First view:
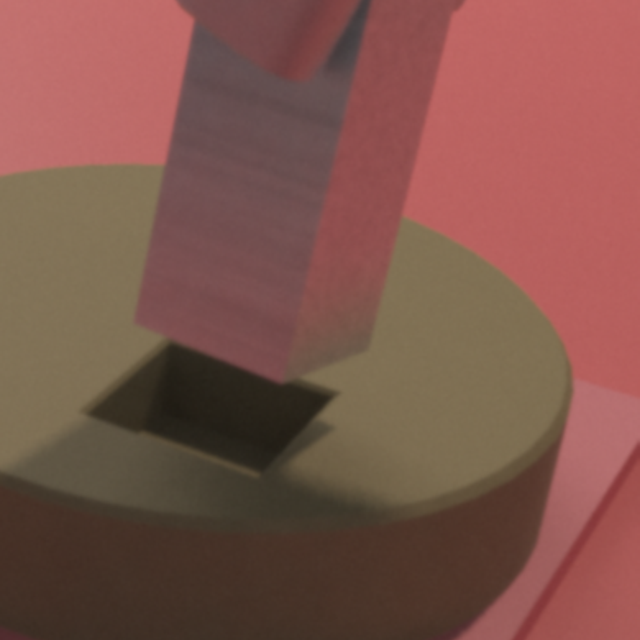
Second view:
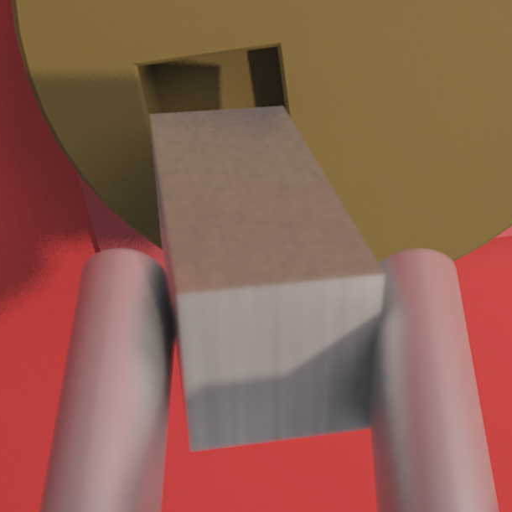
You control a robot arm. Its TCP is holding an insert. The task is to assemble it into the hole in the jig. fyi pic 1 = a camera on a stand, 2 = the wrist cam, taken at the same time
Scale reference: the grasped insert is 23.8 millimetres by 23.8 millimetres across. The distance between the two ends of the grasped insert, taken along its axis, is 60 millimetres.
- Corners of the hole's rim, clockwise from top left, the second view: [136, 67], [277, 47], [294, 179], [167, 195]
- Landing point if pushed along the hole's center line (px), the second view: [223, 147]
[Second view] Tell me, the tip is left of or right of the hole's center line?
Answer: Right
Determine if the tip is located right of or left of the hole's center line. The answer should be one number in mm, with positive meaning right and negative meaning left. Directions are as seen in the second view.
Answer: 1.4
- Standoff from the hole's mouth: 12.1 mm
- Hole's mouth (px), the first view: [211, 402]
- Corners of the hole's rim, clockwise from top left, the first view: [84, 411], [170, 338], [335, 393], [257, 474]
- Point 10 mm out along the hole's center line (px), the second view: [216, 145]
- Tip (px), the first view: [251, 337]
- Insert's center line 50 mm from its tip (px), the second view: [267, 322]
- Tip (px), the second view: [219, 173]
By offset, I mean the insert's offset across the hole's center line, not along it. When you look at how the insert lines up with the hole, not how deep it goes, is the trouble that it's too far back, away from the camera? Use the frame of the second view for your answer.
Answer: Yes
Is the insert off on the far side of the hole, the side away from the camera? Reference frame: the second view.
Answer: Yes
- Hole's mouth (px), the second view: [219, 125]
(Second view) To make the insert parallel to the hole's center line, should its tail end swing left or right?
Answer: Left
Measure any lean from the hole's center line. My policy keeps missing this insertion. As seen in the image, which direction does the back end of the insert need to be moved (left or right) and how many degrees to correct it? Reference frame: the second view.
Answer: Left, 10 degrees
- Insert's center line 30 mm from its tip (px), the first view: [299, 125]
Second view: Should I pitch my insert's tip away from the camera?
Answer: No.
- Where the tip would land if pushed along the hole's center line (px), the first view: [240, 412]
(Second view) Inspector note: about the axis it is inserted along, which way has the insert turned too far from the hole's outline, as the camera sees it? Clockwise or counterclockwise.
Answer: clockwise
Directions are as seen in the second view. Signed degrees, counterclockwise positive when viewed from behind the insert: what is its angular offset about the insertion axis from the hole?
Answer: -8
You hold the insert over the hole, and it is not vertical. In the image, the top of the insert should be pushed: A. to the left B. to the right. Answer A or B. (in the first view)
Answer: A
